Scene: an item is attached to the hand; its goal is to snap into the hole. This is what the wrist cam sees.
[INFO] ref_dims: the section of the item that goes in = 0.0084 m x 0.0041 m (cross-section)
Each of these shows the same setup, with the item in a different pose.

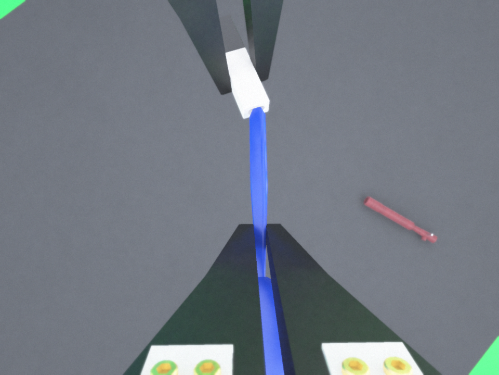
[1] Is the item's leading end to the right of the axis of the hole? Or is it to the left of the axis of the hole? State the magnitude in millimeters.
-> 0.7 mm right
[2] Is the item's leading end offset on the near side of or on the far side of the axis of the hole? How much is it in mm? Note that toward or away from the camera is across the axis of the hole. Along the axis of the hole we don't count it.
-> 2.4 mm to the near side
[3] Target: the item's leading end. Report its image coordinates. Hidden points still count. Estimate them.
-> [257, 108]
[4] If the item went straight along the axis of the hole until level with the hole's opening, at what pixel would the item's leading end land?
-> [256, 107]

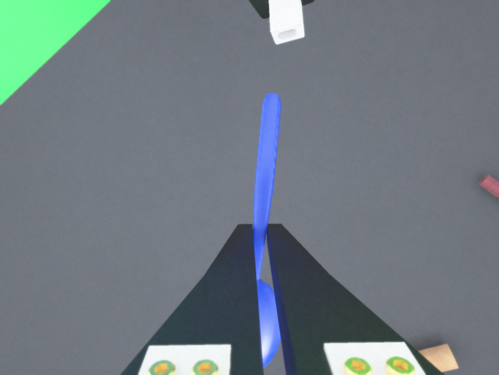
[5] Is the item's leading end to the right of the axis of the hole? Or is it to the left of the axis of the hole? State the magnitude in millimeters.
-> 8.4 mm left
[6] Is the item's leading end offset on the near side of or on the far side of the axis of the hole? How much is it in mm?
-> 2.0 mm to the far side
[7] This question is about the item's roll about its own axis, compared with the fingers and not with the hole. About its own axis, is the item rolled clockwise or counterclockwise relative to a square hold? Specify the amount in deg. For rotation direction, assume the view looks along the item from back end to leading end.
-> 4 degrees counterclockwise
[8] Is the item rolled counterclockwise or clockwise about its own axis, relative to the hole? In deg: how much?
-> 18 degrees clockwise
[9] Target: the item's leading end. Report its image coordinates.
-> [272, 94]
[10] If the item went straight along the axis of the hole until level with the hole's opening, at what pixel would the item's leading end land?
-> [270, 39]

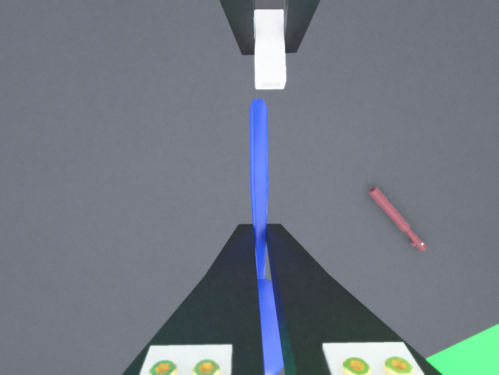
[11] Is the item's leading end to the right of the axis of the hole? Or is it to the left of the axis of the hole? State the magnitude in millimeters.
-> 5.9 mm left
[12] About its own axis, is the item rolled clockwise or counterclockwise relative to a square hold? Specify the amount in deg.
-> 12 degrees clockwise
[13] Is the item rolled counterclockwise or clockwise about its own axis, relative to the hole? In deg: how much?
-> 12 degrees clockwise
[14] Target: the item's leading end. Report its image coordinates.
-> [258, 100]
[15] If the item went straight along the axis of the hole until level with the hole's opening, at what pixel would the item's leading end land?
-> [258, 85]

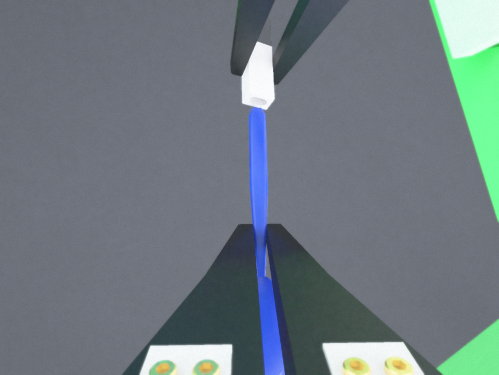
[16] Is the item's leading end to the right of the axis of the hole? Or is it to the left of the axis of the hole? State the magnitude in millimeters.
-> 0.6 mm left
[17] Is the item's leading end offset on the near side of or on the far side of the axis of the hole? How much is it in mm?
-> 1.6 mm to the far side
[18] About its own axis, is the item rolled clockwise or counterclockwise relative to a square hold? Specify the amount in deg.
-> 0 degrees
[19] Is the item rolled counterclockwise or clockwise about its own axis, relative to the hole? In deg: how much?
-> 23 degrees counterclockwise
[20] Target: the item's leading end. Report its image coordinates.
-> [257, 108]
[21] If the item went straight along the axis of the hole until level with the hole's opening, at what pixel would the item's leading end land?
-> [256, 103]

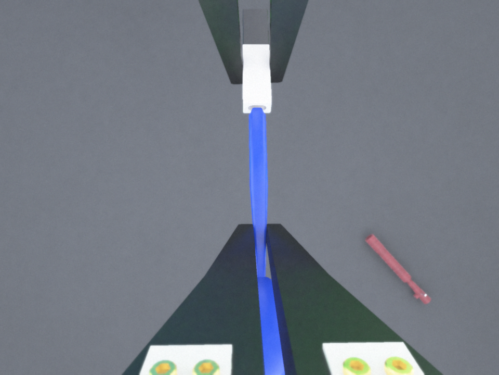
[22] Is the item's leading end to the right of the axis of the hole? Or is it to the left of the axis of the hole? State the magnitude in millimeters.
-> 0.0 mm
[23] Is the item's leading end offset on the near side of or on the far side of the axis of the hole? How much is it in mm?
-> 0.0 mm
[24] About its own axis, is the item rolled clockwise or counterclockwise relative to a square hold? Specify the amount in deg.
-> 0 degrees
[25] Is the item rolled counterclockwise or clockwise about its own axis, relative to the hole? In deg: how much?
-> 0 degrees
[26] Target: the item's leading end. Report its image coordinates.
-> [257, 108]
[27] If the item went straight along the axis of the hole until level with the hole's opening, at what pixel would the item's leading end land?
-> [257, 108]

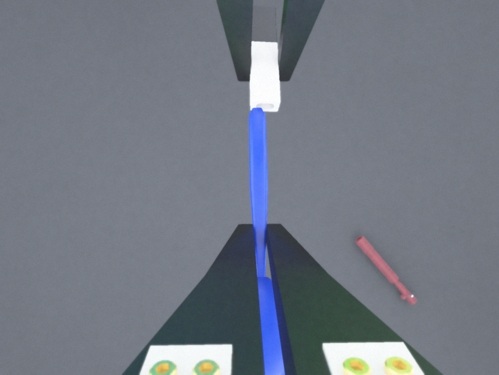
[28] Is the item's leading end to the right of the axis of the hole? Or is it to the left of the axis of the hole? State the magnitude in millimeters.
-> 4.1 mm left
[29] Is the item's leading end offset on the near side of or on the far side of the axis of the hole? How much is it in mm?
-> 1.9 mm to the far side
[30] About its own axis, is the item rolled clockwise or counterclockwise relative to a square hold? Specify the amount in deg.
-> 0 degrees
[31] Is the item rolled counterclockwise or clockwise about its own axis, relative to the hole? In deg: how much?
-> 4 degrees counterclockwise
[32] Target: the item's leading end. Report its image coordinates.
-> [257, 108]
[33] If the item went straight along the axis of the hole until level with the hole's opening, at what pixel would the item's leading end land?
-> [257, 108]

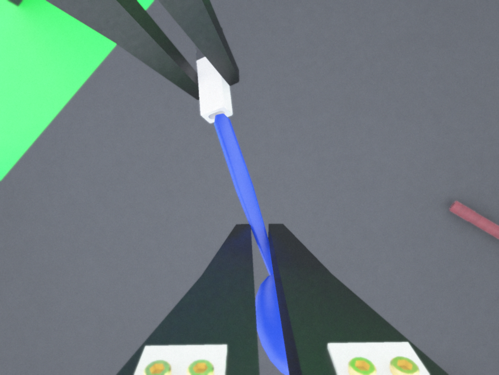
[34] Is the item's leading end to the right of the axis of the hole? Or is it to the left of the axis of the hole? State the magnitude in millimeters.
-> 1.5 mm right
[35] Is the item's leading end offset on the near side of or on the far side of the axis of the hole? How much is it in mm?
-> 3.2 mm to the near side
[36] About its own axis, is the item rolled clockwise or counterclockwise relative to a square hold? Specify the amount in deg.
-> 6 degrees clockwise
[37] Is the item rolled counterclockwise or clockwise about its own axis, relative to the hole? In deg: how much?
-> 31 degrees clockwise
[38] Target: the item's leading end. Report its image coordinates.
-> [219, 115]
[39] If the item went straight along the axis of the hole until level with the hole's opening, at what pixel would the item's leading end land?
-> [219, 111]

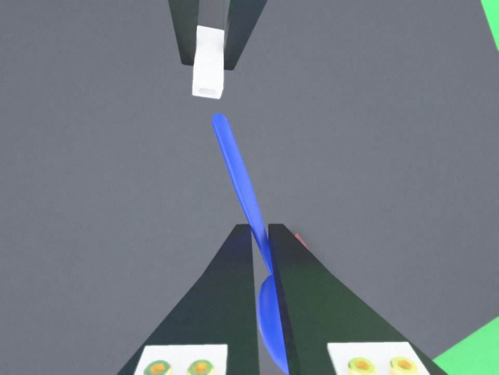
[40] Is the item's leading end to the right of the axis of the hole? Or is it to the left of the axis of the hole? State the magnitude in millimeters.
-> 5.3 mm right
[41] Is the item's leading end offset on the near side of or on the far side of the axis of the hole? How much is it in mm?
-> 5.9 mm to the far side
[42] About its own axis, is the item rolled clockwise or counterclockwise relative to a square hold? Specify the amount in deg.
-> 16 degrees clockwise
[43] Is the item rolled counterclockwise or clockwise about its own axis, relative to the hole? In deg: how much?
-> 2 degrees clockwise
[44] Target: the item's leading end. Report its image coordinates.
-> [217, 115]
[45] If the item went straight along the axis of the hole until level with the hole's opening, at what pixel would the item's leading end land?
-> [217, 99]
